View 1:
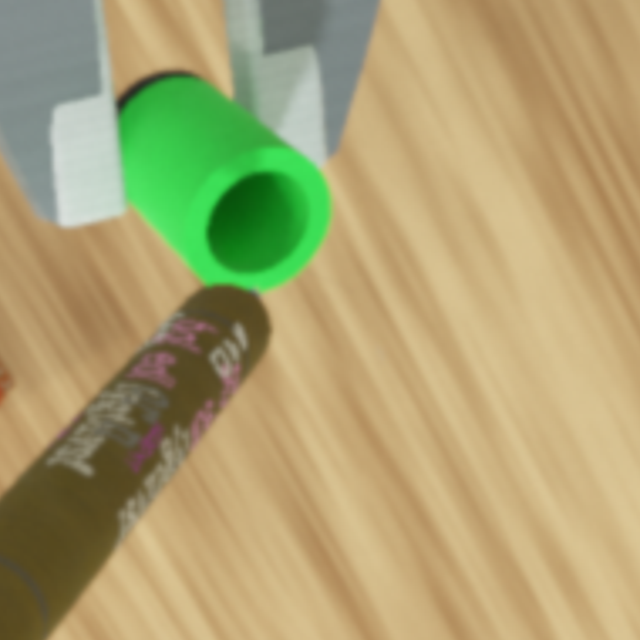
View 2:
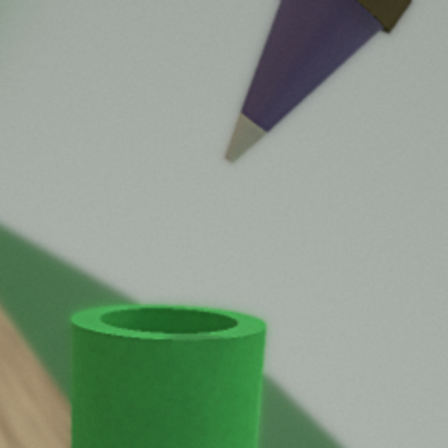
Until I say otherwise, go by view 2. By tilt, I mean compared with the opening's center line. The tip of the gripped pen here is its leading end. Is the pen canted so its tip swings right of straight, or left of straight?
Left
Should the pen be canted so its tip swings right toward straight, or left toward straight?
Right
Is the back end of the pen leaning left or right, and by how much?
Right, 32.1°
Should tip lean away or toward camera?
toward
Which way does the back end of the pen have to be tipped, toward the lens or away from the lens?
Away from the lens
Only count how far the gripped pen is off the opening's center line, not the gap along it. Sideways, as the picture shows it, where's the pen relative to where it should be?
Too far right
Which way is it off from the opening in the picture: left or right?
Right
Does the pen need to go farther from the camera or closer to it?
Closer to the camera, by 2.6 mm.
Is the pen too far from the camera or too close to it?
Too far from the camera, by 2.6 mm.
